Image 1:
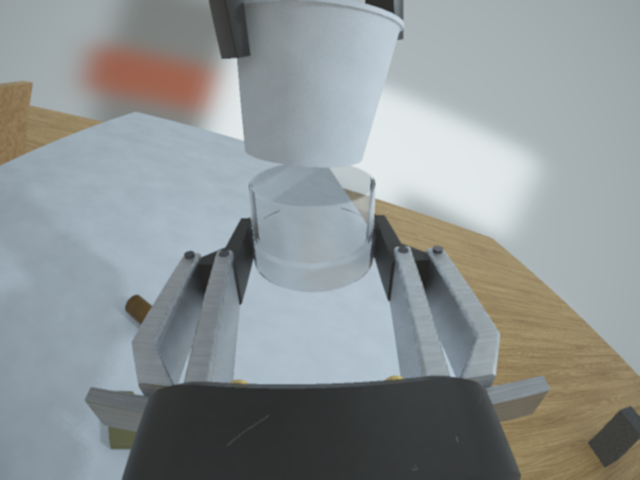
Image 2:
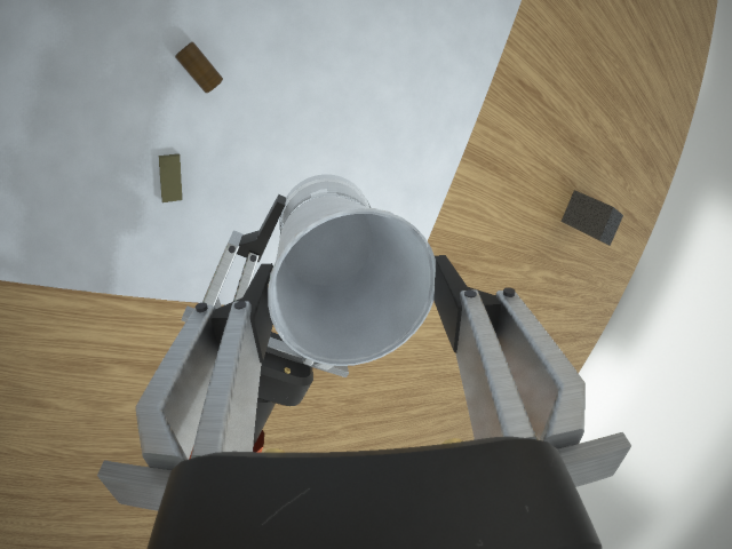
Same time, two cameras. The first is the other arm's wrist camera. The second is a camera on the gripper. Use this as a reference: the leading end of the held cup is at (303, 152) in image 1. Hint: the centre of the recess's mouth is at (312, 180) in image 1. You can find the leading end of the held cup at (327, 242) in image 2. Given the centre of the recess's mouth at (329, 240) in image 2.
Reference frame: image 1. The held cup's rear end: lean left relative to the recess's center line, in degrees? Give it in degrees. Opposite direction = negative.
-6
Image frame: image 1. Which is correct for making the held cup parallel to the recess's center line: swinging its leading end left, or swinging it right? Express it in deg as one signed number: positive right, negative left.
6
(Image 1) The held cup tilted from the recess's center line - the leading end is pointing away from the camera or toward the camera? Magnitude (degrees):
Toward, 4°
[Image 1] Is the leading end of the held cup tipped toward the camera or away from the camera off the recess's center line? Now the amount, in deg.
Toward, 4°
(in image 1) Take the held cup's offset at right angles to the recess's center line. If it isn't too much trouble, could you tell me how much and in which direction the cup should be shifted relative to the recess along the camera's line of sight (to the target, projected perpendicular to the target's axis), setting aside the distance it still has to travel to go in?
2.4 mm toward the camera
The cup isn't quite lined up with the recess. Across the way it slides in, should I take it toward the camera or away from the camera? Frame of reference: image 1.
toward
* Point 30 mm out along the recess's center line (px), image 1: (311, 116)
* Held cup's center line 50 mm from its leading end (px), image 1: (314, 42)
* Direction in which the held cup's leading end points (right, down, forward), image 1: [-0.10, 0.90, 0.42]
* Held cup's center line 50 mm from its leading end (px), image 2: (349, 282)
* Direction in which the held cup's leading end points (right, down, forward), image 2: [-0.29, -0.40, 0.87]
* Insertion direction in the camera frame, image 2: [-0.16, -0.42, 0.89]
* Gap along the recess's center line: 13.1 mm
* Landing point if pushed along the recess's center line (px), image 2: (326, 234)
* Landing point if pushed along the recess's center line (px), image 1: (304, 178)
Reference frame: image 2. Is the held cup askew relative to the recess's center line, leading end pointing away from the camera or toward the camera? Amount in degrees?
0°
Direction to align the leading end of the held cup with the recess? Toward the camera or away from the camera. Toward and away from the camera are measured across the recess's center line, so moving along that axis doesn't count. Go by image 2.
Away
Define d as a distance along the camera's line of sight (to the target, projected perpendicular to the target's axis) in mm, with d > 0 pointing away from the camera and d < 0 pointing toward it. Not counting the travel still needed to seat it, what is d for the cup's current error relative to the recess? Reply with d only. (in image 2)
-4.0
